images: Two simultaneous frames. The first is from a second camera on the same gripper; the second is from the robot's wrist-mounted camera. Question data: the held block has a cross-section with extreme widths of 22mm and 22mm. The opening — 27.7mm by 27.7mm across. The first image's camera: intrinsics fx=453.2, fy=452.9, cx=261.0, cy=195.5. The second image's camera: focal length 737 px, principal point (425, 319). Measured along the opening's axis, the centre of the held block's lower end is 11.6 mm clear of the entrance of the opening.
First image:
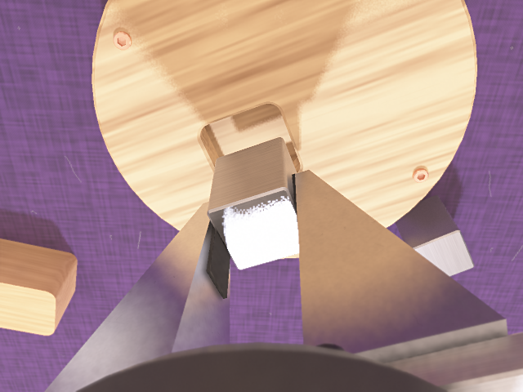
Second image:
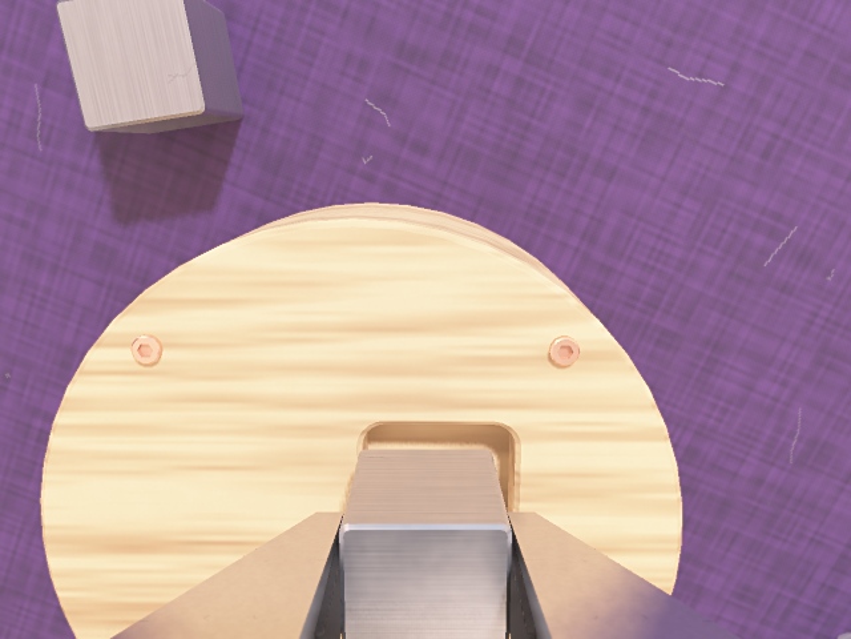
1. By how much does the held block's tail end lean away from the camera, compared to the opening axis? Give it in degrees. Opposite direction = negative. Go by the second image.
-2.9
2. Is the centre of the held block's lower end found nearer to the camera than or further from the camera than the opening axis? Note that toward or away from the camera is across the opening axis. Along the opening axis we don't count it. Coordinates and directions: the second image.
nearer
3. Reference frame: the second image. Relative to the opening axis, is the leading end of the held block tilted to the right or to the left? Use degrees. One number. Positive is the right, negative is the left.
-0.8
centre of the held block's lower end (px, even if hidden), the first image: (260, 175)
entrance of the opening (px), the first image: (251, 152)
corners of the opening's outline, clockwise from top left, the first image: (195, 130), (276, 100), (303, 173), (228, 198)
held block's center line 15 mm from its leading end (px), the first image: (260, 203)
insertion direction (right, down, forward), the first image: [0.01, -0.52, 0.85]
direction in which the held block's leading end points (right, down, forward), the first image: [0.00, -0.56, 0.83]
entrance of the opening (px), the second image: (438, 497)
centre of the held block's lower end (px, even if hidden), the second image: (425, 510)
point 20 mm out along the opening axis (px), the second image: (439, 557)
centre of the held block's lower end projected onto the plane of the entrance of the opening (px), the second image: (426, 480)
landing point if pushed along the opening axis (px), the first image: (261, 159)
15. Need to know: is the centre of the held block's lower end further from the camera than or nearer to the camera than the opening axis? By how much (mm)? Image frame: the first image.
further, 2.3 mm
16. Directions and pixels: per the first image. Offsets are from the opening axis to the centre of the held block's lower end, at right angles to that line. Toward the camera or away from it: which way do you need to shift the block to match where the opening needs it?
Toward
